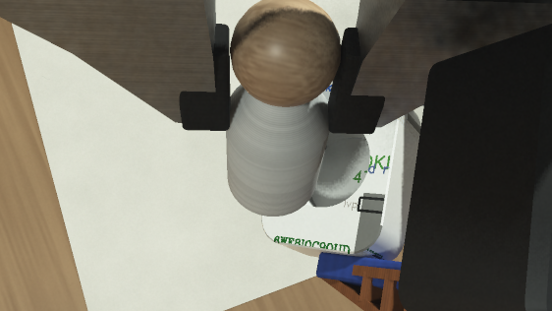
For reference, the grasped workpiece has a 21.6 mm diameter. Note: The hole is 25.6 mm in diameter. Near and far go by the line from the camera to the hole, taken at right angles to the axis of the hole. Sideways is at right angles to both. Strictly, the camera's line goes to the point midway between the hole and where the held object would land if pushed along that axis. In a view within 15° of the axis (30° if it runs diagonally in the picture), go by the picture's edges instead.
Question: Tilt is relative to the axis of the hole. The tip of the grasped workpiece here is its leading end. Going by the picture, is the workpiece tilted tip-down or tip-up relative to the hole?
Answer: tip-down

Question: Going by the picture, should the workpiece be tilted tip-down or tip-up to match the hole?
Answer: tip-up

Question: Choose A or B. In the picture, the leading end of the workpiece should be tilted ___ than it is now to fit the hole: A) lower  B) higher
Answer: B

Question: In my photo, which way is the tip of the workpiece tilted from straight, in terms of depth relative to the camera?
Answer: Away from the camera

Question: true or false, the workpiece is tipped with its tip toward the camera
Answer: false

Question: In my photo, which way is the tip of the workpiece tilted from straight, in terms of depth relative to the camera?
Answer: Away from the camera

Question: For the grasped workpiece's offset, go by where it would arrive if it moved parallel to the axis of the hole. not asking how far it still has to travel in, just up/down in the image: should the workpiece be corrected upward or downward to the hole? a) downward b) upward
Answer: b

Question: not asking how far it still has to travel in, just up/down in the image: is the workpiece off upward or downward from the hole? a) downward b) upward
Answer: a
